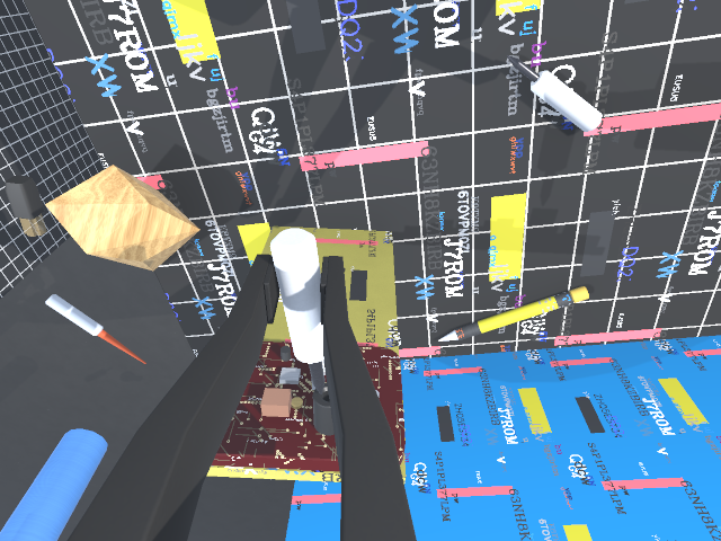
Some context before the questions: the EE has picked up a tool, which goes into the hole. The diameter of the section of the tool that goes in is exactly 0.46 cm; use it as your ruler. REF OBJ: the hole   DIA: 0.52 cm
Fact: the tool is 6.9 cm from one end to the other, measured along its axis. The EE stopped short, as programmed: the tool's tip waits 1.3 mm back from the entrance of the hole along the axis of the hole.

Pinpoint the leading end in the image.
(321,393)
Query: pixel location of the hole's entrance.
(329,394)
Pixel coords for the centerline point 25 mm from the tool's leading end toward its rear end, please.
(312,346)
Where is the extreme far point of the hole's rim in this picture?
(328,388)
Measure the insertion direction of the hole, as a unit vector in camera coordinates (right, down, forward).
[-0.04, 0.82, 0.57]
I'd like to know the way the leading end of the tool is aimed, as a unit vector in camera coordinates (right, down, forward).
[0.06, 0.79, 0.60]
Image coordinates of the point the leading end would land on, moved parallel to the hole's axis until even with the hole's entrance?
(321,396)
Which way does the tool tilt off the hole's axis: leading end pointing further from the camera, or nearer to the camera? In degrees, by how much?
2.3 degrees further
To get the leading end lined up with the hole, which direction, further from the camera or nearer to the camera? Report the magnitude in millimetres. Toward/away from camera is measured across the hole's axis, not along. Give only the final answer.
0.7 mm further
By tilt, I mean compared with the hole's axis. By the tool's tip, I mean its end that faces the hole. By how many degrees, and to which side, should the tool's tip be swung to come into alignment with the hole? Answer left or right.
5.9 degrees, left
